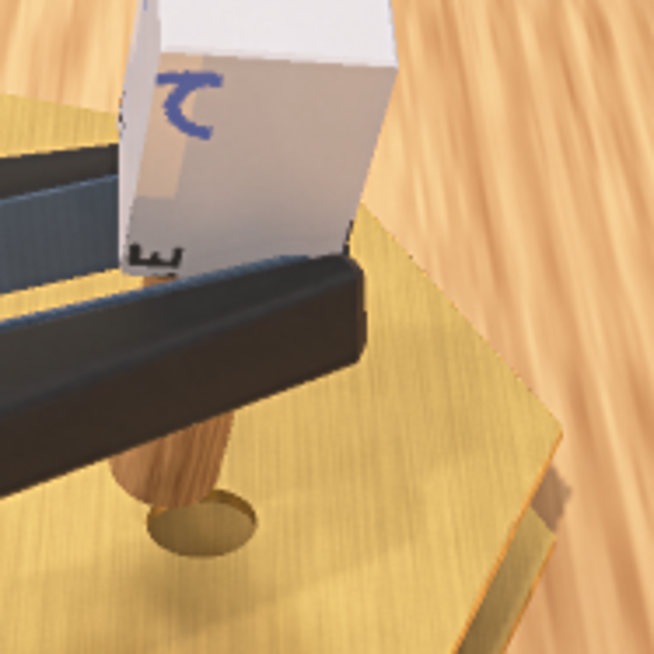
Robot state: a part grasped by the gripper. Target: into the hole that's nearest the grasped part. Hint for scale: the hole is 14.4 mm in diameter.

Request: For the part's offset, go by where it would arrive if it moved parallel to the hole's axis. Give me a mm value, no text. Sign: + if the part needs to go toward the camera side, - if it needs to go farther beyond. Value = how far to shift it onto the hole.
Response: -3

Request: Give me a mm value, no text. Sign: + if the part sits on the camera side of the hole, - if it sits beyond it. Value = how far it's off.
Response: 3

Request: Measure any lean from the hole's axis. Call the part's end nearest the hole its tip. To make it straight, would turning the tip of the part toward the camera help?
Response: Yes

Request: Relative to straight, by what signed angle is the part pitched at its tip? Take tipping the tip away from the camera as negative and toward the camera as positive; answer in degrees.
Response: -16.9°

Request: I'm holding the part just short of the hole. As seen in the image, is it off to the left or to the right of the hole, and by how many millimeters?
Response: To the left, 5 mm

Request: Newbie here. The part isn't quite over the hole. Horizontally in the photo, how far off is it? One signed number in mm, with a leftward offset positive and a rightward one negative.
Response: +5 mm

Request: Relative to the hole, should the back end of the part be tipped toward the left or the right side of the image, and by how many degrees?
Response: Toward the left side, 8.8 degrees

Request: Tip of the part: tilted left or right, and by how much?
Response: Left by 8.8°

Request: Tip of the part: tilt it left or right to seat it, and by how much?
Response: Right by 8.8°
